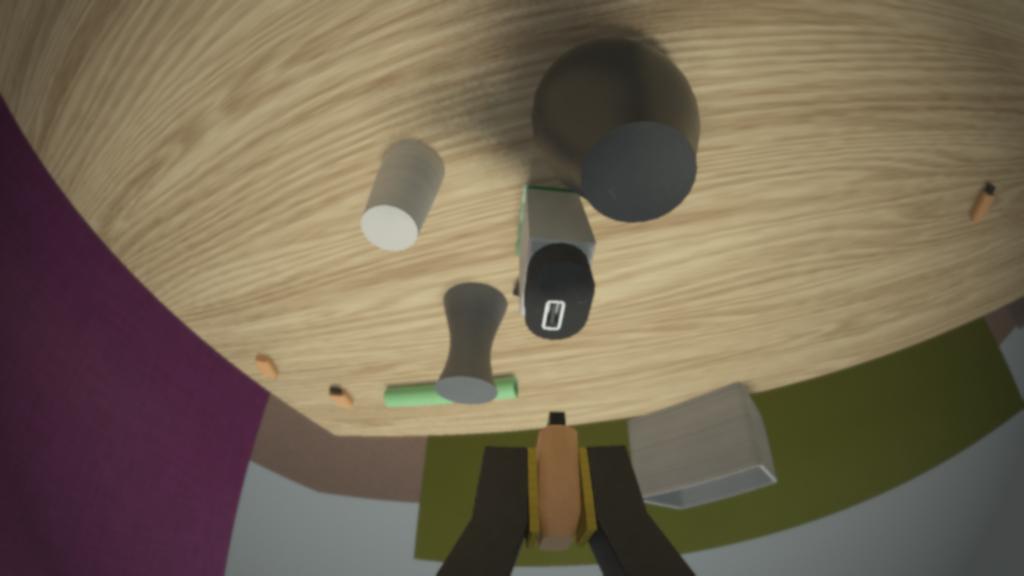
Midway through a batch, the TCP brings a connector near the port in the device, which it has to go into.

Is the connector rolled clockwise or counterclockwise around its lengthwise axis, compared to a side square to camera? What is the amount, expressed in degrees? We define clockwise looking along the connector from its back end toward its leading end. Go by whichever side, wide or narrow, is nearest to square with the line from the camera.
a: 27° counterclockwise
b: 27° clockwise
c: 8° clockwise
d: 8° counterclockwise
c

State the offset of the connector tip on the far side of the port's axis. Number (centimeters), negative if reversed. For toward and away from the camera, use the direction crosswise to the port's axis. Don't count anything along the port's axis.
0.1

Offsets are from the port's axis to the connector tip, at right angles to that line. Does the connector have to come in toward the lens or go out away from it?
in

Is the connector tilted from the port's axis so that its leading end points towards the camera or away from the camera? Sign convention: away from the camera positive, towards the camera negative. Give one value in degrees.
0

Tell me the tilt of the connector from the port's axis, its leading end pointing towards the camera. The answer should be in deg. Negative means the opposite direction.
0

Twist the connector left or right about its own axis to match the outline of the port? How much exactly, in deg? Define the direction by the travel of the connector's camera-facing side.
2° right
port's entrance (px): (553, 315)
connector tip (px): (554, 422)
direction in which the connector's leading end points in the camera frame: [0.06, -0.59, 0.80]
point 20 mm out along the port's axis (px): (558, 358)
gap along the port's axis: 4.2 cm
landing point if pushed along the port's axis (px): (546, 318)
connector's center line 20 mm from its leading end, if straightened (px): (559, 491)
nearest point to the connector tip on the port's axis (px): (564, 419)
